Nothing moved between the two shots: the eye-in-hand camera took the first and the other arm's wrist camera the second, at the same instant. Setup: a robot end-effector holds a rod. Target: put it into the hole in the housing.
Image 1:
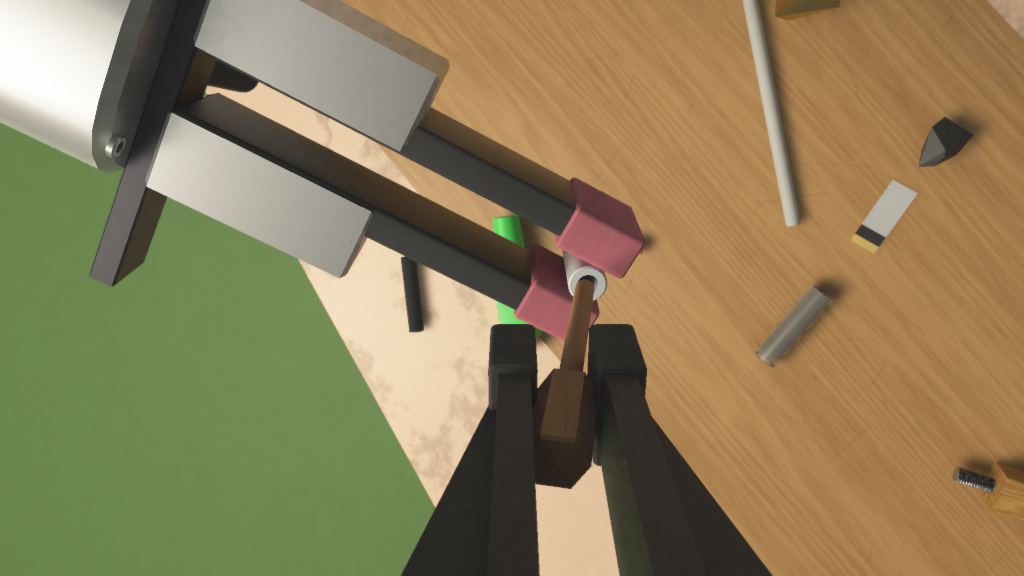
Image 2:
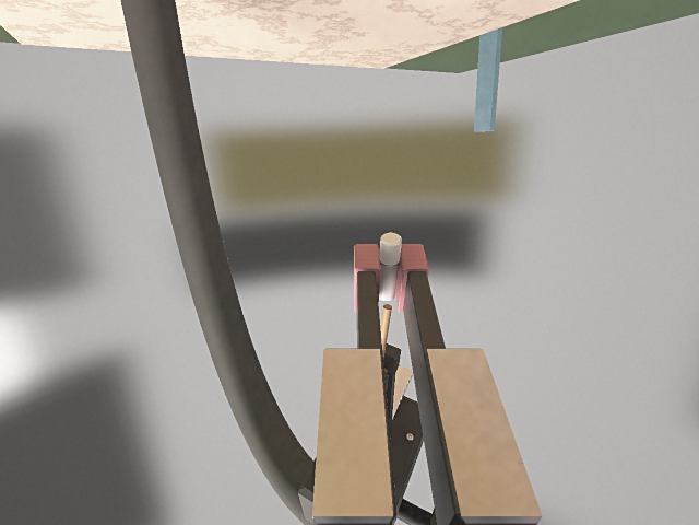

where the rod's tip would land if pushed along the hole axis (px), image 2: [388, 297]
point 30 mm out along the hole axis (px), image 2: [382, 336]
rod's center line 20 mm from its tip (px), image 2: [383, 338]

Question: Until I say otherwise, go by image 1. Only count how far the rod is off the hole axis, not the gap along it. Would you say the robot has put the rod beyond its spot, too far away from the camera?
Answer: No

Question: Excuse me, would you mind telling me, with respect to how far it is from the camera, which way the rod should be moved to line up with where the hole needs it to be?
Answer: Farther from the camera
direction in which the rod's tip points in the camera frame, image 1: [0.15, -0.39, 0.91]

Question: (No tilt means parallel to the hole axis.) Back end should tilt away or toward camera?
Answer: away

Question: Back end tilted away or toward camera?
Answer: toward
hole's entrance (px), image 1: [587, 285]
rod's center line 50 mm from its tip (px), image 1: [563, 417]
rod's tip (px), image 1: [584, 287]
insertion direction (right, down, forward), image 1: [0.00, -0.41, 0.91]

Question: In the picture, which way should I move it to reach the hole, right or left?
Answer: right

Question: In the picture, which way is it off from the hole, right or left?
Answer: left
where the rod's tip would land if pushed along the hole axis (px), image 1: [582, 277]
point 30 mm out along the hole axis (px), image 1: [602, 351]
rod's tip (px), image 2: [387, 306]
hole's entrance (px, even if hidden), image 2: [385, 294]
